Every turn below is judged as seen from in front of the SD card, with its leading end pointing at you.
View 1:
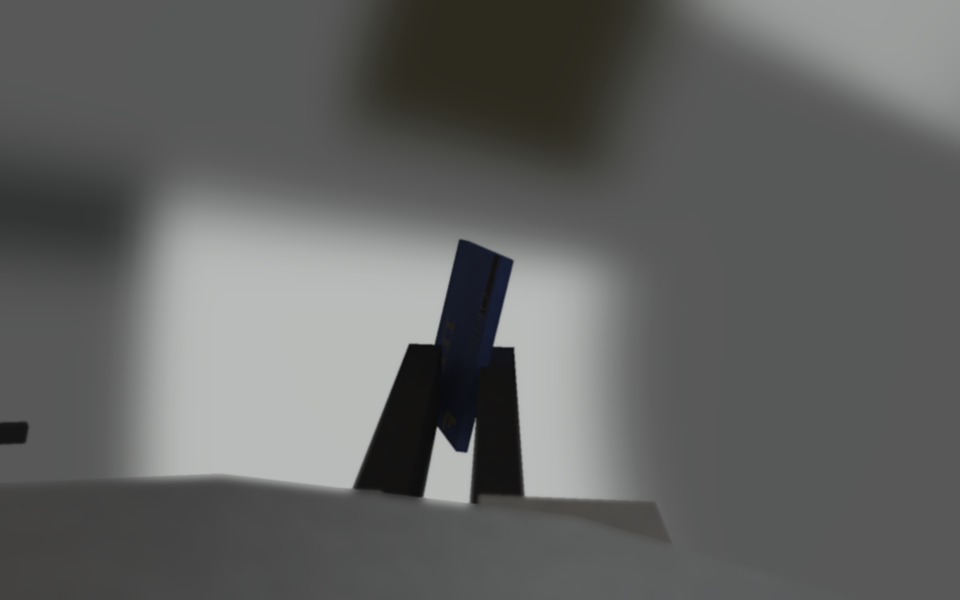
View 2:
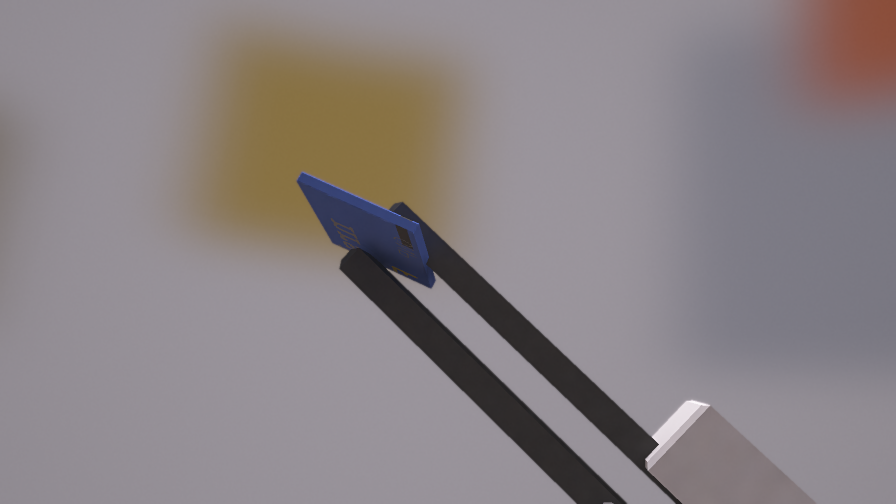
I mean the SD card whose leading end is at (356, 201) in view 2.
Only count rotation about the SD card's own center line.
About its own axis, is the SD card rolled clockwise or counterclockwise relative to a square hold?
counterclockwise
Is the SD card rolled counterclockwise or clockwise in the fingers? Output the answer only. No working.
counterclockwise
